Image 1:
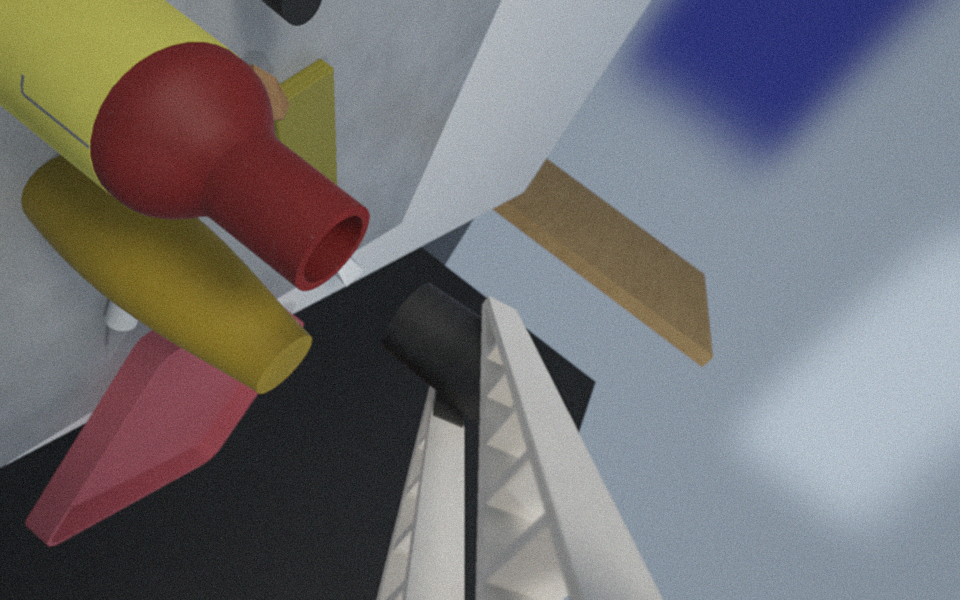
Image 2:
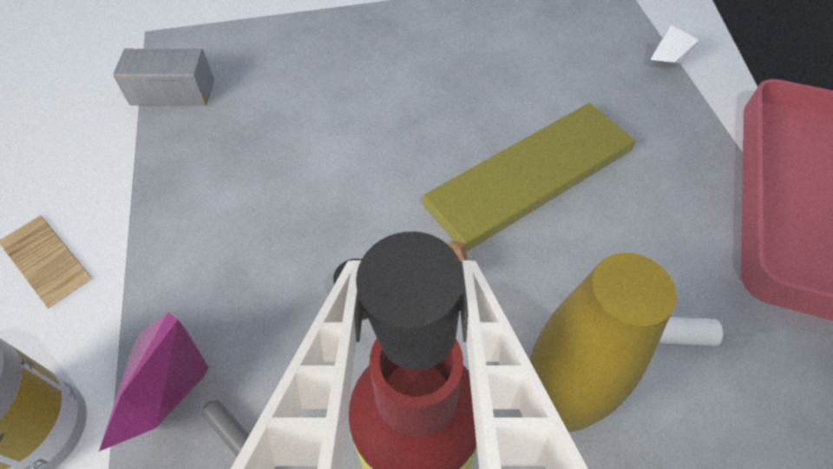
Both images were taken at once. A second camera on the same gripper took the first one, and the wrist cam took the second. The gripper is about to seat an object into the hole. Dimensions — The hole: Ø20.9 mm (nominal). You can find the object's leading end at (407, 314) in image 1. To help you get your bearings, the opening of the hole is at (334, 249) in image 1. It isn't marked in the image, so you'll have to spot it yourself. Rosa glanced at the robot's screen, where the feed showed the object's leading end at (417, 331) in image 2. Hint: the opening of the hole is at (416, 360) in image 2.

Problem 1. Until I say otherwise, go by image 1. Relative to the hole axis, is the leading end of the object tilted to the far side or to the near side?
Far side
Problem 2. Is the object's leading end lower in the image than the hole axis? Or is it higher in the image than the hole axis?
Lower
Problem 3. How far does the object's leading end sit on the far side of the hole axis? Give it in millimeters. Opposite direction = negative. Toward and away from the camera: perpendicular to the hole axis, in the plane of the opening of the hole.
-2.0
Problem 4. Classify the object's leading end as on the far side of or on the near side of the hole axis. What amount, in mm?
Near side, 2.0 mm
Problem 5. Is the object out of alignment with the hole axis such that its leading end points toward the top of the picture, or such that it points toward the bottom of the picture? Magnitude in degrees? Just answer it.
Down, 2 degrees
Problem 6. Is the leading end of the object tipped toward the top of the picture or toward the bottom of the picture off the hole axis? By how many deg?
Down, 2 degrees
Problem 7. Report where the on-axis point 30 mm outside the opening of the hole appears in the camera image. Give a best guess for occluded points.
(427, 322)
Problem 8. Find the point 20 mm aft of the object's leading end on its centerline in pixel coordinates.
(472, 363)
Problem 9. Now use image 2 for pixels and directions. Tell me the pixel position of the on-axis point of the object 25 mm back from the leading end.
(410, 285)
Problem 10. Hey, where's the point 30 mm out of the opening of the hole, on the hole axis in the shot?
(416, 313)
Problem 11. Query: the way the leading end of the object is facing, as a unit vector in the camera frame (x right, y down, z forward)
[0.06, 0.52, 0.85]
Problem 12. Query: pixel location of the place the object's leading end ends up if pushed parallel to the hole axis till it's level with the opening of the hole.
(417, 368)
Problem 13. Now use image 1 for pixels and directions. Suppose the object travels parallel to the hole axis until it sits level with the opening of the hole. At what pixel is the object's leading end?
(328, 252)
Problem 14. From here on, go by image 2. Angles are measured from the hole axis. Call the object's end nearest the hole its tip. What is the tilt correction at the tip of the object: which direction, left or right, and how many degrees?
Left, 3°
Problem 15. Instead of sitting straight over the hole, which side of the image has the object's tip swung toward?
Right
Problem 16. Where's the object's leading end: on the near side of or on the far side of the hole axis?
Near side
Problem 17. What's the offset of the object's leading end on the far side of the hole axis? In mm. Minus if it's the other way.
-2.5
